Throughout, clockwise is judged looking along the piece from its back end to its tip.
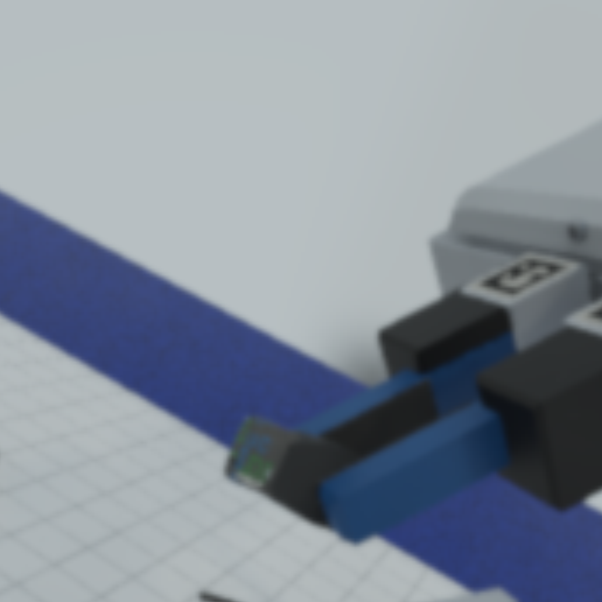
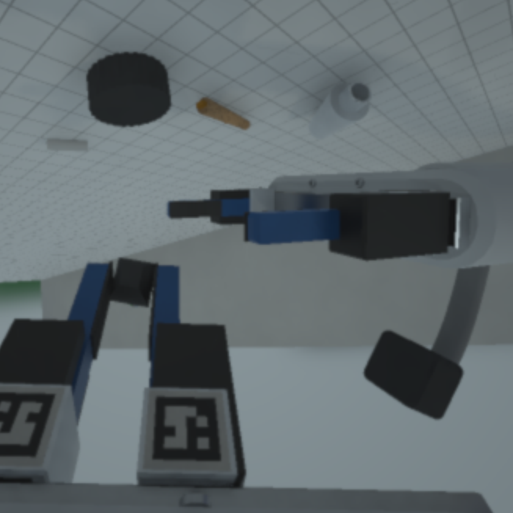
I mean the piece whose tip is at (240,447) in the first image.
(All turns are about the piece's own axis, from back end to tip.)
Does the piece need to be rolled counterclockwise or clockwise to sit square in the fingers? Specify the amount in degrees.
counterclockwise, 8°
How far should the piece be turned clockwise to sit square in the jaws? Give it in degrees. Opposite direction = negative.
-8
